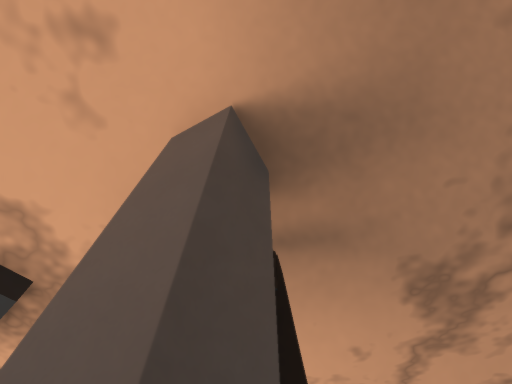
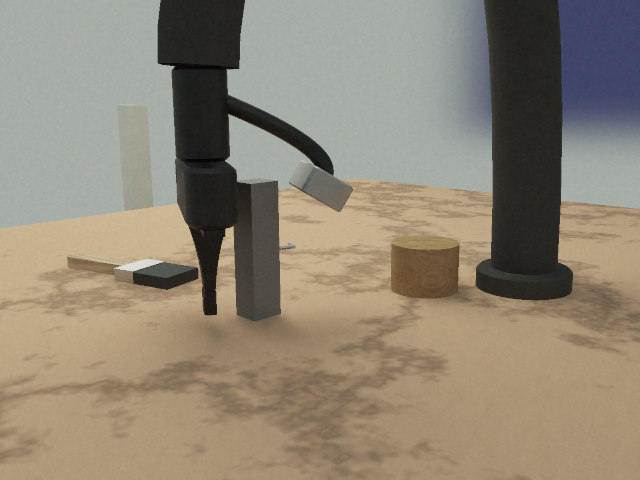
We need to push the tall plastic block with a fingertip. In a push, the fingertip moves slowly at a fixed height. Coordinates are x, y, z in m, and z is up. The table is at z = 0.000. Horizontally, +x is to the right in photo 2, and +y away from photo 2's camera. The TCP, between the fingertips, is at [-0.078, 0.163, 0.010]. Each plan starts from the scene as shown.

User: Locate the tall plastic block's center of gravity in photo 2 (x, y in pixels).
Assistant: [256, 249]

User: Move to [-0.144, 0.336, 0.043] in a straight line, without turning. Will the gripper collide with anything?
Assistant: No

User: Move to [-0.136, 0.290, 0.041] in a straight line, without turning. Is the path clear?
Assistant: Yes
